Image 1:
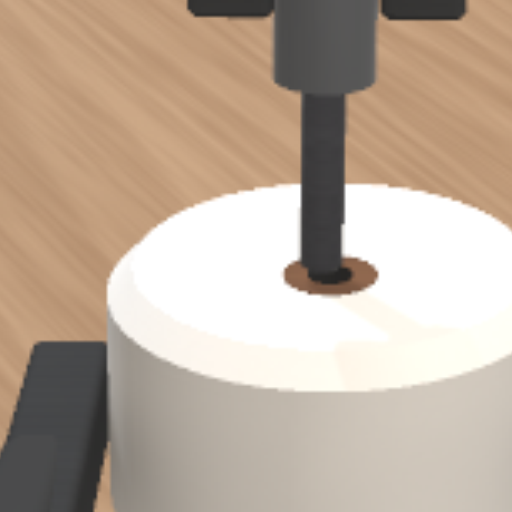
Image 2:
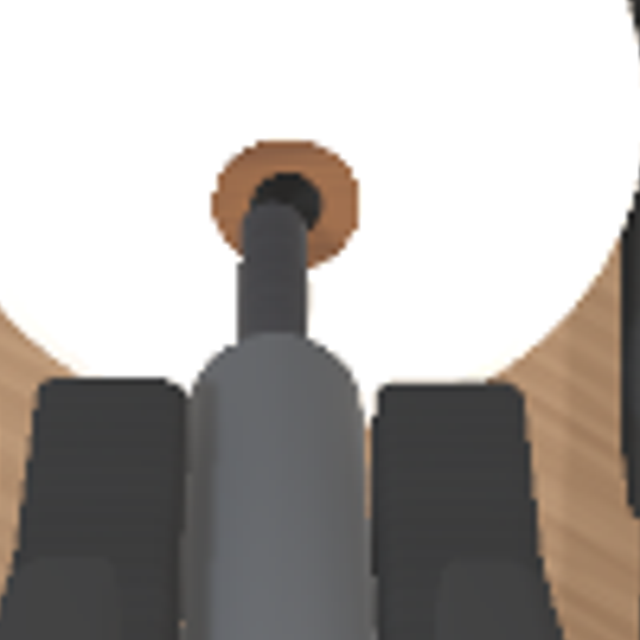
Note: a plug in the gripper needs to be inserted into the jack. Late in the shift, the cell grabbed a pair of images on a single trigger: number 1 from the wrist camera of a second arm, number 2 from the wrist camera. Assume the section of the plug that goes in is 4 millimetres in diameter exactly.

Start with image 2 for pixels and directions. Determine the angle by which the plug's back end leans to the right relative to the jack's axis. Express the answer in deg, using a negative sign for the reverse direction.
+1

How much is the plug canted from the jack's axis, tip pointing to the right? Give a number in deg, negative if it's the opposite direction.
-1

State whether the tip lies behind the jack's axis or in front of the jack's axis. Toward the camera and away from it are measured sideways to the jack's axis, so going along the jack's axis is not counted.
behind

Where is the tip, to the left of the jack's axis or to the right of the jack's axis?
left
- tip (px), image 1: (321, 267)
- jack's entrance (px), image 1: (330, 274)
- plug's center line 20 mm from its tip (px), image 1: (324, 57)
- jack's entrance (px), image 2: (286, 204)
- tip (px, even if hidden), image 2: (272, 227)
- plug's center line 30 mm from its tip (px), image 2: (277, 552)
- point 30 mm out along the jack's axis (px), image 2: (283, 523)
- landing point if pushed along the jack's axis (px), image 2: (273, 217)
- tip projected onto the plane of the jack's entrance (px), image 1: (321, 278)
